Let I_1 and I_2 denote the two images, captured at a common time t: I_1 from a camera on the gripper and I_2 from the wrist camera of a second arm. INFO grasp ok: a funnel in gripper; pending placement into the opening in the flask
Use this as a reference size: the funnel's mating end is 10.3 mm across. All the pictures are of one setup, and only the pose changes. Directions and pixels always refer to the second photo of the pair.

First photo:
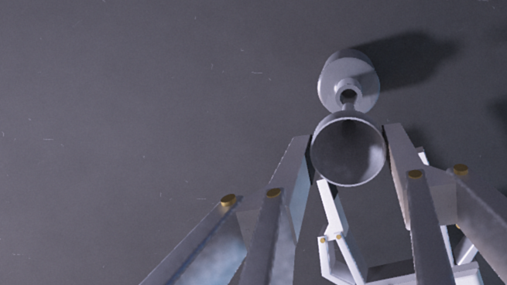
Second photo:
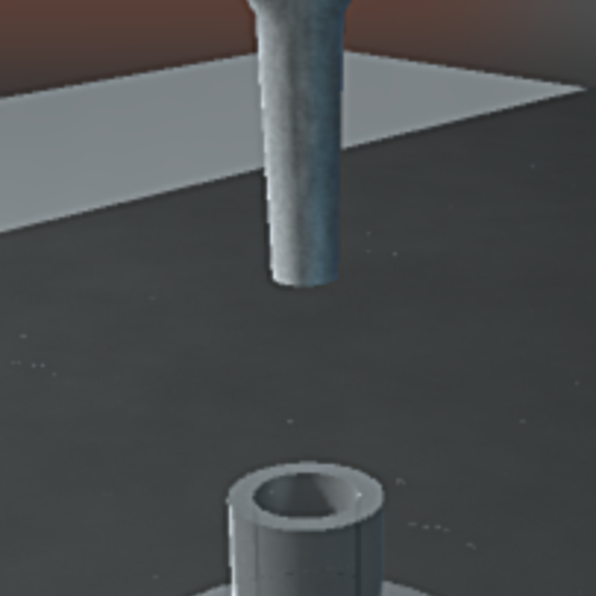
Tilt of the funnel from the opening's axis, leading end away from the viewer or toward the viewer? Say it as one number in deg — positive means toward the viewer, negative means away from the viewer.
0

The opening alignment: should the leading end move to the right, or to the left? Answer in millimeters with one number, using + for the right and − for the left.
-0.4

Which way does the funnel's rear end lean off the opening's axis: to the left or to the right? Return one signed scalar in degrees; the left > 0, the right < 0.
0

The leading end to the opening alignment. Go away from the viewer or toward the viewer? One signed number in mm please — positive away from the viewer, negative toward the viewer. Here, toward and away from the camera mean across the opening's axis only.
-1.8
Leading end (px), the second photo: (305, 276)

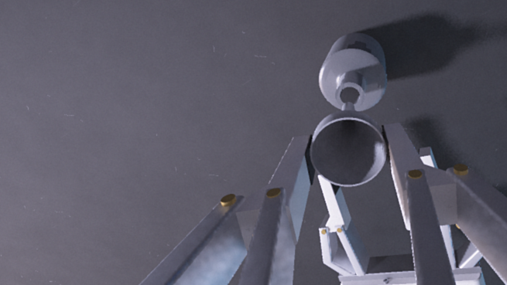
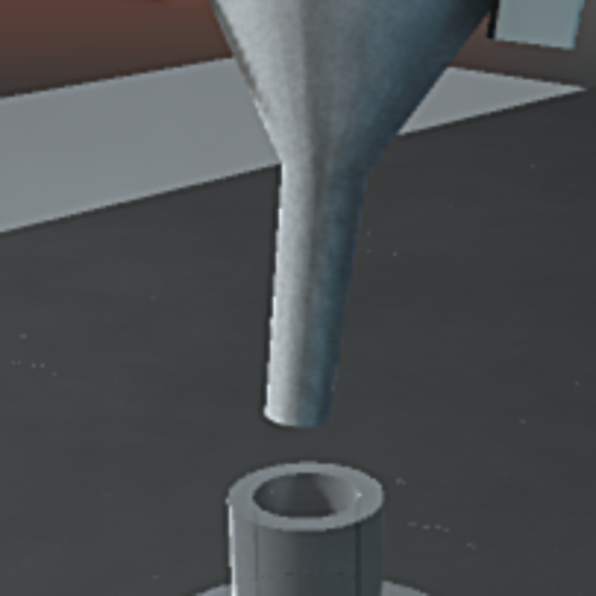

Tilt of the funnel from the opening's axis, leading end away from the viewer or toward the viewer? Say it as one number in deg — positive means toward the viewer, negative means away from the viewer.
+6

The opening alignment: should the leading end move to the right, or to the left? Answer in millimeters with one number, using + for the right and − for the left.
+0.9

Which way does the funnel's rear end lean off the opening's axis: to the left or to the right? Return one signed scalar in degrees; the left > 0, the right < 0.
-7

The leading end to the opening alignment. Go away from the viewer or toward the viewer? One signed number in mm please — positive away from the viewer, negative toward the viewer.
+2.8
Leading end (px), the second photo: (297, 417)

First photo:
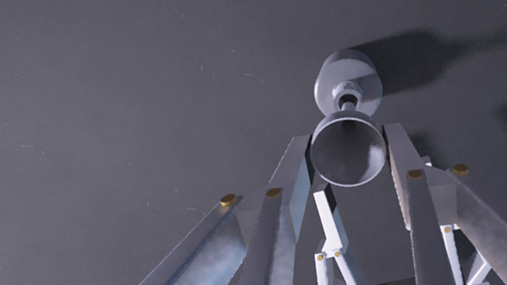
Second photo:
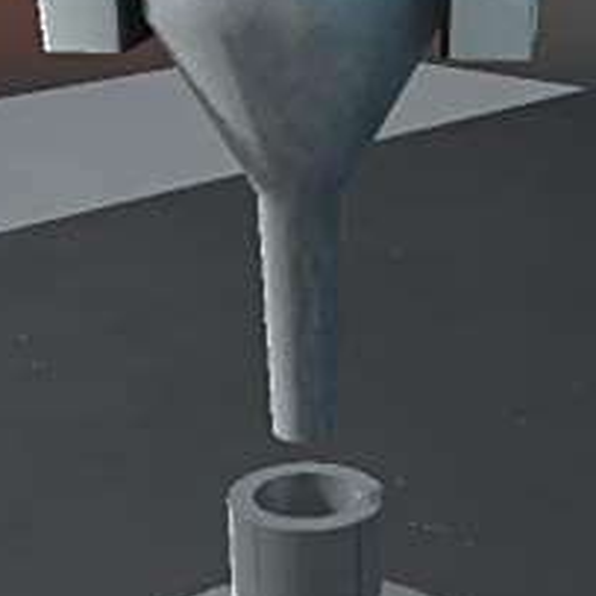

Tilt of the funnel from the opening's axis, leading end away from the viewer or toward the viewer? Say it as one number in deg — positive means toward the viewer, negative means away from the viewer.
0

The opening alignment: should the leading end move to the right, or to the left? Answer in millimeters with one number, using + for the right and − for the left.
0.0

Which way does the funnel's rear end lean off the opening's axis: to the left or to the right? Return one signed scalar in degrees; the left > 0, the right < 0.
0

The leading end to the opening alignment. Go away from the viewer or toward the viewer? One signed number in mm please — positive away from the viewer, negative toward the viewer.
0.0
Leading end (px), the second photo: (304, 430)
